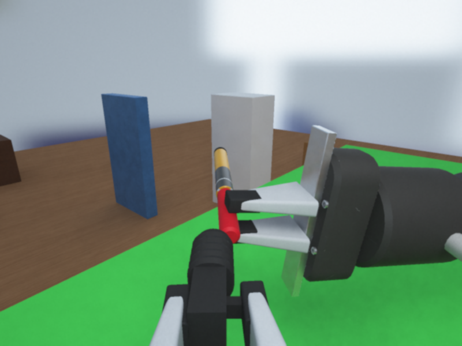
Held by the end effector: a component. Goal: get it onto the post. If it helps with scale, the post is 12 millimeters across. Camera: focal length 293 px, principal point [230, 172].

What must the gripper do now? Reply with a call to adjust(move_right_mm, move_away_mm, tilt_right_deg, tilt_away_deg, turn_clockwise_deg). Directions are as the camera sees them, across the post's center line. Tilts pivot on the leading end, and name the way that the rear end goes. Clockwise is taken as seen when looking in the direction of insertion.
adjust(9.5, -0.5, 3, 0, 0)

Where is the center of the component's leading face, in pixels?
[213, 243]

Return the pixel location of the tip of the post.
[230, 237]

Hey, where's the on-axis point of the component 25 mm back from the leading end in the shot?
[211, 274]

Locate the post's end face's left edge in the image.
[222, 238]

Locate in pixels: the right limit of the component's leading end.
[230, 242]

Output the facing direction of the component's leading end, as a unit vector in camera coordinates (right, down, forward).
[-0.01, -0.37, 0.93]

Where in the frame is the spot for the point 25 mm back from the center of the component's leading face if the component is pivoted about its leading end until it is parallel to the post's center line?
[214, 274]

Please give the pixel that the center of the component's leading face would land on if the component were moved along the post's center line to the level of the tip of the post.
[213, 239]
